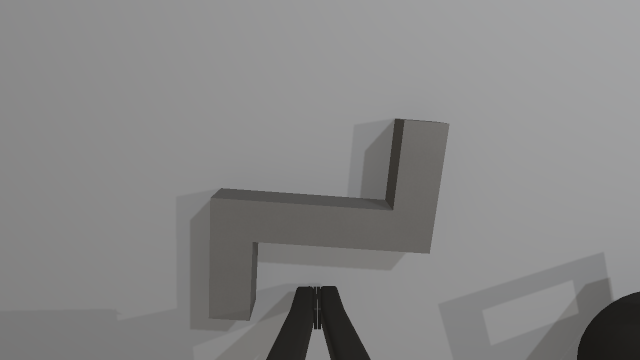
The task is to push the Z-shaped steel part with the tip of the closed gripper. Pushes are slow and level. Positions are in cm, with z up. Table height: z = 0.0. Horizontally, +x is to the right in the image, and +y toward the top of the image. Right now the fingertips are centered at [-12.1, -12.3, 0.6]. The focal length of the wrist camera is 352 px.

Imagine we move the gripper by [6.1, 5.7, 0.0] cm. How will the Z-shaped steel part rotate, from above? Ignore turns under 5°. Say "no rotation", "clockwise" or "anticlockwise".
anticlockwise

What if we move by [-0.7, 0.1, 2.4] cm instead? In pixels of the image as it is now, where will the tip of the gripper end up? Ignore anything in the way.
[299, 325]

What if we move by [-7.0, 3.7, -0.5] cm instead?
[166, 217]
